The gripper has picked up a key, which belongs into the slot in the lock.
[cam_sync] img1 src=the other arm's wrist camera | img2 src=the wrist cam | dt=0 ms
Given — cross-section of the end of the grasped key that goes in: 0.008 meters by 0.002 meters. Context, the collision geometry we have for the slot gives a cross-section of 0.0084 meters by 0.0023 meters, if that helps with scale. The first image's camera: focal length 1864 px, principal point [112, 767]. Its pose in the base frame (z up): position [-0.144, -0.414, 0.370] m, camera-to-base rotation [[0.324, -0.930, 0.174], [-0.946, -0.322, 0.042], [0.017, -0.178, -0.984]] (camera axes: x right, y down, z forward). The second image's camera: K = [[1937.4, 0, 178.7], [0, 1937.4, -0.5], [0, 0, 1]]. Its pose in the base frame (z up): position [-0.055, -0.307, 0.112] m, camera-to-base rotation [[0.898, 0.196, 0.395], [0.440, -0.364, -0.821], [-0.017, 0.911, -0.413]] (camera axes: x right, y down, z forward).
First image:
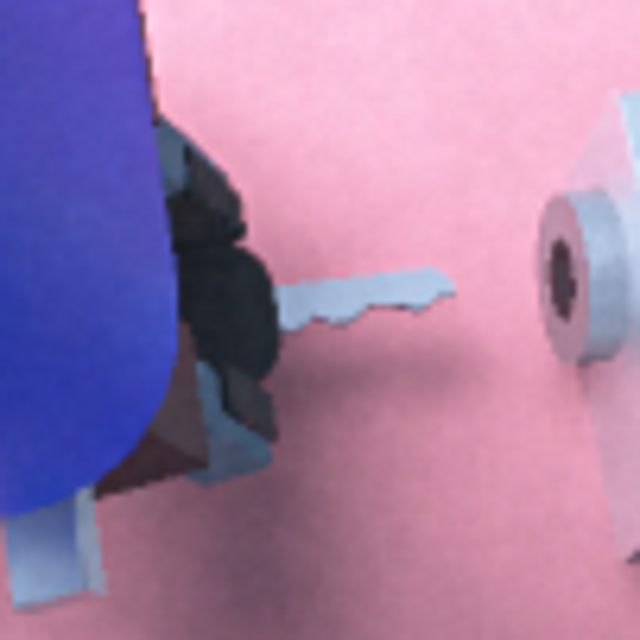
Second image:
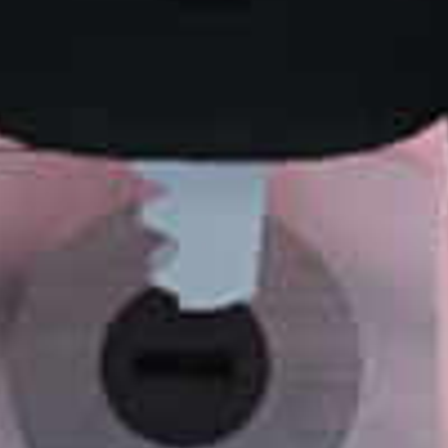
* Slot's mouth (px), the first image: [562, 280]
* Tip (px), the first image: [453, 288]
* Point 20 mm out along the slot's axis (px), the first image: [446, 295]
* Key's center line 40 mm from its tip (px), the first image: [220, 318]
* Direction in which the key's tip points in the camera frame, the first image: [0.99, -0.13, 0.01]
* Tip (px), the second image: [197, 295]
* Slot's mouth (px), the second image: [184, 363]
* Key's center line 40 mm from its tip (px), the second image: [200, 70]
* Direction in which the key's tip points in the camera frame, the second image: [0.00, 0.44, 0.90]
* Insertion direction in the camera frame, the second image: [0.02, 0.41, 0.91]
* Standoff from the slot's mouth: 19 mm
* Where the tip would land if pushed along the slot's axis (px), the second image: [201, 358]
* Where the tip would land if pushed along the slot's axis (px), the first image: [559, 273]

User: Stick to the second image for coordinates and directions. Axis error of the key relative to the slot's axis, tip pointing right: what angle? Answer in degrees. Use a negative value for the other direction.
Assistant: -1

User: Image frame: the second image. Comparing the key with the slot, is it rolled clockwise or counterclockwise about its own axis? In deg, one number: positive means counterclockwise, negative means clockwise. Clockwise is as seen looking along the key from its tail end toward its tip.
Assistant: 0

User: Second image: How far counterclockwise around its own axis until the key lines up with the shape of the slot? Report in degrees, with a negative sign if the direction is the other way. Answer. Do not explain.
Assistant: 0

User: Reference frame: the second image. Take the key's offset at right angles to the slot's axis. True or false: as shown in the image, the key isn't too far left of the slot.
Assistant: True

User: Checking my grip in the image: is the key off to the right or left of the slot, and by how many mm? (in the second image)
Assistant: Right, 1 mm

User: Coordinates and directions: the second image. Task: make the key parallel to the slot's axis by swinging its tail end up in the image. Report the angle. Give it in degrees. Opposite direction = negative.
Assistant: -2

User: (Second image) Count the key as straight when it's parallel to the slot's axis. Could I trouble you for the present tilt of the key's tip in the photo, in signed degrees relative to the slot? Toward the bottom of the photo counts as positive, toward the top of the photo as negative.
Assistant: +2°

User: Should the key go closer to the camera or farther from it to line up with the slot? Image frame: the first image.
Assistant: Closer
